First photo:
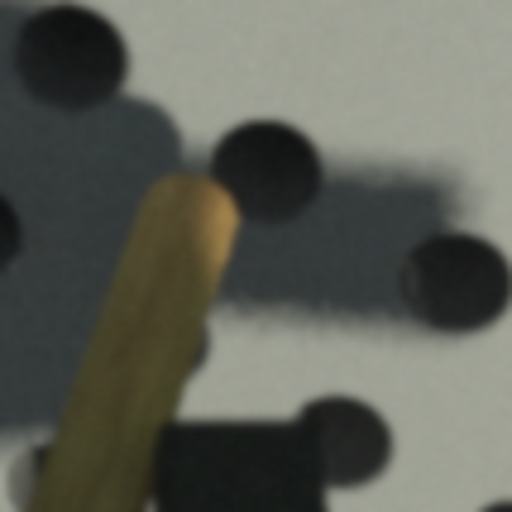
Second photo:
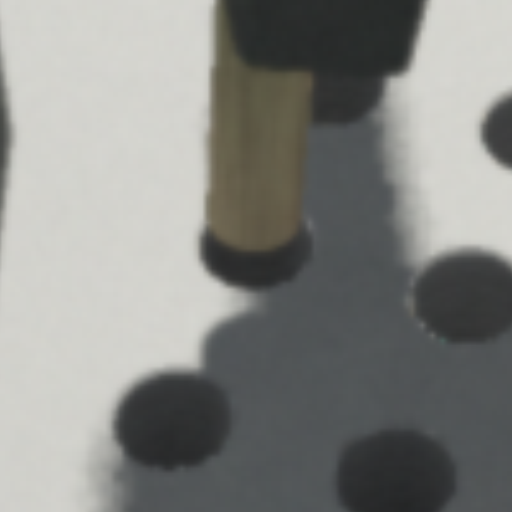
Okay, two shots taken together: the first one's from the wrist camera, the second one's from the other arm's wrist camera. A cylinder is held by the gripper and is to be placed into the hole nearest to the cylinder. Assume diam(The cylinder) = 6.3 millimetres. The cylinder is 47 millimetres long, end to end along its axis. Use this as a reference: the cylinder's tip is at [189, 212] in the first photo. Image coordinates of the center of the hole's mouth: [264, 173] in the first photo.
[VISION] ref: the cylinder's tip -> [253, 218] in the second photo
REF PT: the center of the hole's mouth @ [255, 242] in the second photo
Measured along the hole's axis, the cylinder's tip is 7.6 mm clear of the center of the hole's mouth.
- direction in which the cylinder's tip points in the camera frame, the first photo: [0.21, -0.56, 0.80]
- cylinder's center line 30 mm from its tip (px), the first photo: [98, 481]
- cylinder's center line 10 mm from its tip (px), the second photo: [258, 121]
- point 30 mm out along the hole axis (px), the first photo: [213, 384]
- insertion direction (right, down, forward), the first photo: [0.17, -0.49, 0.86]
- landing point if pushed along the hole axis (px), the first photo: [203, 166]
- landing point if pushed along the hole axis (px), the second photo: [260, 290]
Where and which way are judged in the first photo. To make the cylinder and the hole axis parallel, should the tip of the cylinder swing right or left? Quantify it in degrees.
left, 1°
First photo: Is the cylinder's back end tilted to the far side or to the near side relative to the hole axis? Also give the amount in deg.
far side, 6°
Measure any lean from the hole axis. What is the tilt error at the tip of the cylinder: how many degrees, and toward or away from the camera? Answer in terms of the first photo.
6° toward the camera
